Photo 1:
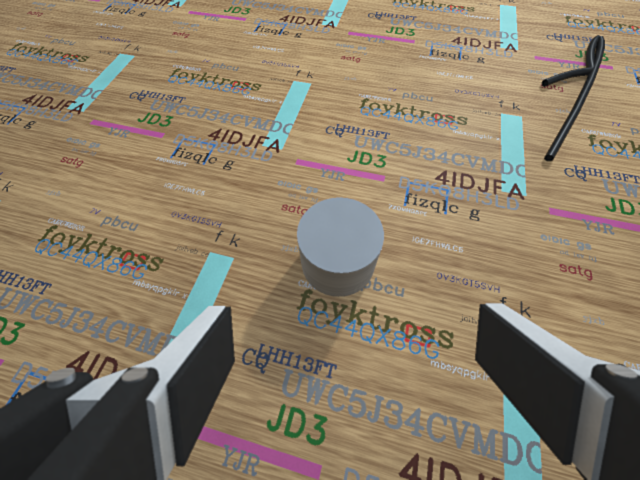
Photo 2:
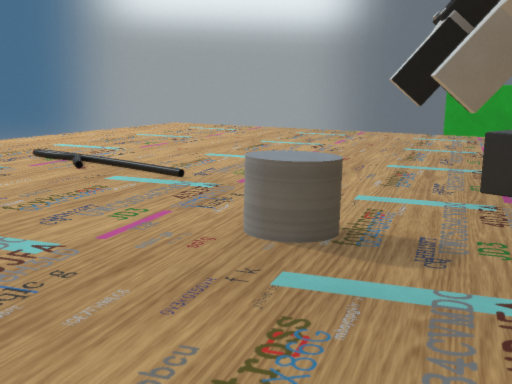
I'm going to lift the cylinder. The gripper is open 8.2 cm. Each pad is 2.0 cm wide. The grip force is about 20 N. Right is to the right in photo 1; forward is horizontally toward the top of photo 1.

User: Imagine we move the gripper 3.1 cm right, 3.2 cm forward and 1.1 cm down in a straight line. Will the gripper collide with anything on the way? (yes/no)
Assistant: no
